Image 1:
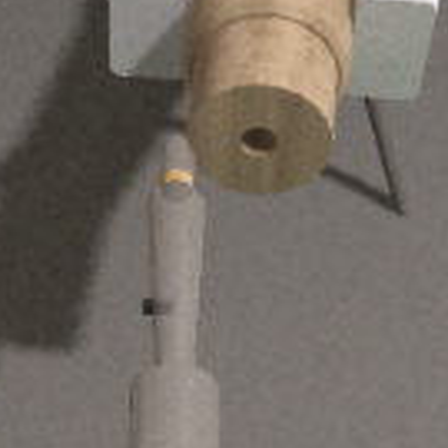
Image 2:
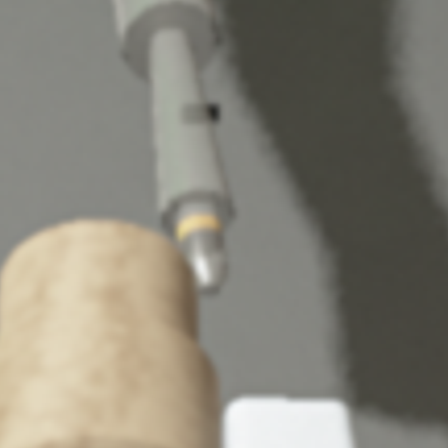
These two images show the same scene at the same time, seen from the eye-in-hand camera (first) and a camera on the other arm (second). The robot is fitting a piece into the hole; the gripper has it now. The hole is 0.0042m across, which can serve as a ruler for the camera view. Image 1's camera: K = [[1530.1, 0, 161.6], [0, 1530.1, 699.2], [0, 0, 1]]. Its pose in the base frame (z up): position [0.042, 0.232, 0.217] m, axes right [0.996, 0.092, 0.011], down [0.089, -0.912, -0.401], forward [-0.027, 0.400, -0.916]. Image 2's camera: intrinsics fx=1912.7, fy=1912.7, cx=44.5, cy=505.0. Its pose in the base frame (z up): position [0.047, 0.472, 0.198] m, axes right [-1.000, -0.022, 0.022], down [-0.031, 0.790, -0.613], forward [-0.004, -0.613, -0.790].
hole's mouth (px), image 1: (259, 142)
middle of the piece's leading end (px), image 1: (177, 139)
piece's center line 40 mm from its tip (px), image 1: (172, 445)
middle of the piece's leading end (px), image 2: (209, 290)
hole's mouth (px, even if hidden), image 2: (98, 291)
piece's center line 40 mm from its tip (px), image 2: (163, 1)
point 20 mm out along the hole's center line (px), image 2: (99, 126)
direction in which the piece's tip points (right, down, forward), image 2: [0.06, 0.77, -0.63]
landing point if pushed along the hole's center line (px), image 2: (209, 295)
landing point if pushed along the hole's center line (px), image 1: (177, 135)
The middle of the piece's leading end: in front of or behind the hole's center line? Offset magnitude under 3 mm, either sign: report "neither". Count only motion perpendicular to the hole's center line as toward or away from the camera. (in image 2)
neither
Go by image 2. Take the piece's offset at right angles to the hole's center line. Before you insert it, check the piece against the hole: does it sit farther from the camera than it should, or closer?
Farther
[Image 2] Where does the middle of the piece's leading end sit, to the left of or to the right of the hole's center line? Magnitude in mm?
right, 9.2 mm
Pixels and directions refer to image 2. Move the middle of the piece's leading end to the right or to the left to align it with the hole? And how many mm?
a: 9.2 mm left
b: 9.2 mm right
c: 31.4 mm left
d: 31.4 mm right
a
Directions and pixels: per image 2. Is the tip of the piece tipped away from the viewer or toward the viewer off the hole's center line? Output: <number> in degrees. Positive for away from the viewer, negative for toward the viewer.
-2.7
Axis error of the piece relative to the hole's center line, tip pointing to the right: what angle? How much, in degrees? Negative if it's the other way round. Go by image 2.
4.7
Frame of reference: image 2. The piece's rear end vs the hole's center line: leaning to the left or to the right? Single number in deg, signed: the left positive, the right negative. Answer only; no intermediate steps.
4.7
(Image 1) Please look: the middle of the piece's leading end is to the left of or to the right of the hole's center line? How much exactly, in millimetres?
left, 9.3 mm
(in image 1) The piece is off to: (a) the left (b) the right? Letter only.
a
